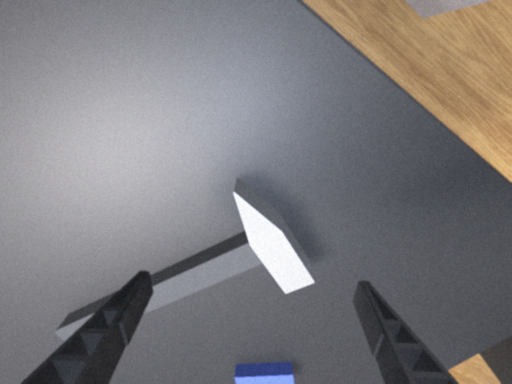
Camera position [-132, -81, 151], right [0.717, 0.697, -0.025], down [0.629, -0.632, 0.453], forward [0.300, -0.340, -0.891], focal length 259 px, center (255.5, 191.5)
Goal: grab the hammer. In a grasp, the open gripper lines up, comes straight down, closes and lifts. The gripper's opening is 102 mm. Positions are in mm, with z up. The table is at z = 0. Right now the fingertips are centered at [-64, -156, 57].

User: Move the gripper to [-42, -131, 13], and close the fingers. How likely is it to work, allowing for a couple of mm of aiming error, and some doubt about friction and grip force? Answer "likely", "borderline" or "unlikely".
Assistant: likely
